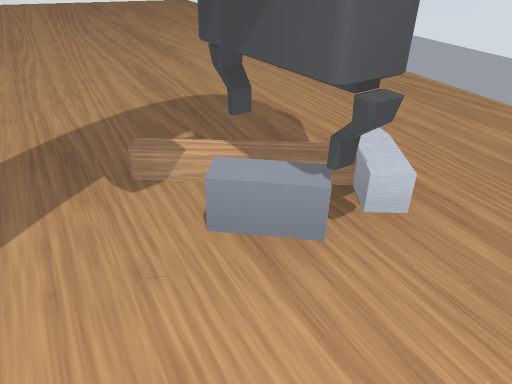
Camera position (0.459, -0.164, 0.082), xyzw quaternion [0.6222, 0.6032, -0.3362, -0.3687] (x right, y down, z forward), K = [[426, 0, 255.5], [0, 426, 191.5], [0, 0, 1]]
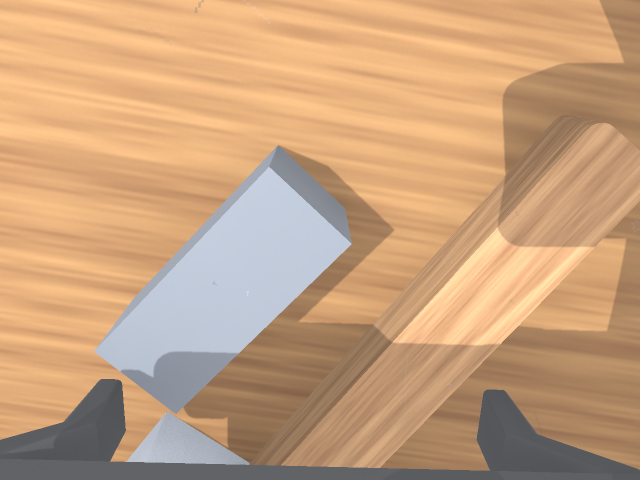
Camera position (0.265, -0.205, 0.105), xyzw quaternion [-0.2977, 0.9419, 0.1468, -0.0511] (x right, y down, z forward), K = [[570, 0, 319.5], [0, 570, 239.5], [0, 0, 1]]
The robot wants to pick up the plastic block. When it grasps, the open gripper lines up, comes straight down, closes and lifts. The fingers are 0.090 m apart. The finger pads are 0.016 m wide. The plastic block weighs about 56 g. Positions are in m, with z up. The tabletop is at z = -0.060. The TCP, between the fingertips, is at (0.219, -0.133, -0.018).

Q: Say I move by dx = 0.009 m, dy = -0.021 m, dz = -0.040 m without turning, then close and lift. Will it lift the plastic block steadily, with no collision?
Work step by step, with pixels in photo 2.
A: Open fingertips: (173, 267) and (465, 276)
Their height above the table: 0.002 m
Way in: a finger hits the plastic block at (121, 334).
Answer: No

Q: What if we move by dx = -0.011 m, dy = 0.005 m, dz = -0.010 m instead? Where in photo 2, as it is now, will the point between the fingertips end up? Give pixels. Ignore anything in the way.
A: (325, 422)

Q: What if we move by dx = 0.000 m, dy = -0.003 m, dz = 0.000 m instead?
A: (308, 405)

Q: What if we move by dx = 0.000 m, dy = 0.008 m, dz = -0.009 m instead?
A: (286, 414)

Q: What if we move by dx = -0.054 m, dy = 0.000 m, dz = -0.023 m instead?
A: (449, 454)

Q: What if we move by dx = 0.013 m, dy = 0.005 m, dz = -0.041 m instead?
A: (262, 327)
